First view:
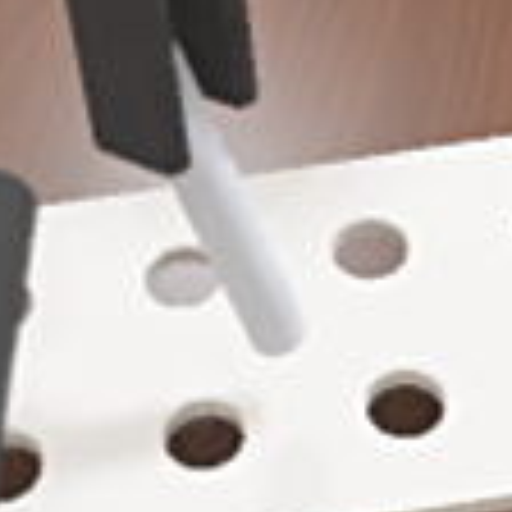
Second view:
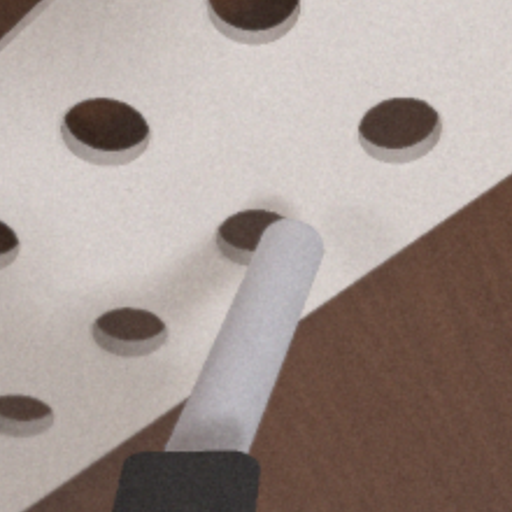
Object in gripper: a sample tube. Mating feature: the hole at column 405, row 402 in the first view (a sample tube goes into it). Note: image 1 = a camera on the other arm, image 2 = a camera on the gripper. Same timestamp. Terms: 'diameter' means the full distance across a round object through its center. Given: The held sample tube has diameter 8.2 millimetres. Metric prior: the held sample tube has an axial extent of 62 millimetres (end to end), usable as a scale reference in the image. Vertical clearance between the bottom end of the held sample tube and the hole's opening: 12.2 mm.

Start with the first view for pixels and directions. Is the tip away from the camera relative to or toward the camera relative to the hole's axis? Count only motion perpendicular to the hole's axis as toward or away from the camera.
Away
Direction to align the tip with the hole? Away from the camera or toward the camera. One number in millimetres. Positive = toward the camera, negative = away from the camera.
3
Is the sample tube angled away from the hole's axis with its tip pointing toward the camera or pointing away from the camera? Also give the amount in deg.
10° toward
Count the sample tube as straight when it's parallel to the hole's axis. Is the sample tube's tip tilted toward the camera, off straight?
Yes.
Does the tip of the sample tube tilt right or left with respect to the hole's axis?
Right
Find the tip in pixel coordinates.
(280, 337)
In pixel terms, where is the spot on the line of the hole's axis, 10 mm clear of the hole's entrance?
(403, 358)
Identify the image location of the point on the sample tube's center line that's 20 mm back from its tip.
(227, 227)
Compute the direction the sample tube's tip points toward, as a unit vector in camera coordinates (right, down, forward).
[0.34, 0.77, 0.55]
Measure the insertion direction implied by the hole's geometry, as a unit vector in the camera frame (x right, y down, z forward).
[0.06, 0.70, 0.71]
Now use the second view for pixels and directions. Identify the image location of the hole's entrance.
(400, 133)
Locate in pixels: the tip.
(295, 239)
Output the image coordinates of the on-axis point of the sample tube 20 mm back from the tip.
(245, 359)
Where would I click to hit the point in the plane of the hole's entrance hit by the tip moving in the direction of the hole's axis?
(292, 178)
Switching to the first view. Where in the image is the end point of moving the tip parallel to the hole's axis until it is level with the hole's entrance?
(286, 391)
